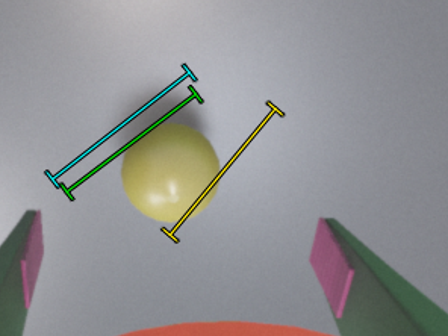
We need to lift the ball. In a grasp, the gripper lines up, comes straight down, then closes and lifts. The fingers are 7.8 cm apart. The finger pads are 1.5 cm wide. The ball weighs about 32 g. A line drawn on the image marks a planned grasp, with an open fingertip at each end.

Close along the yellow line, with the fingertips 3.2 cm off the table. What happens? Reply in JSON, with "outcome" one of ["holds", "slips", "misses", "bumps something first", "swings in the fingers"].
{"outcome": "slips"}
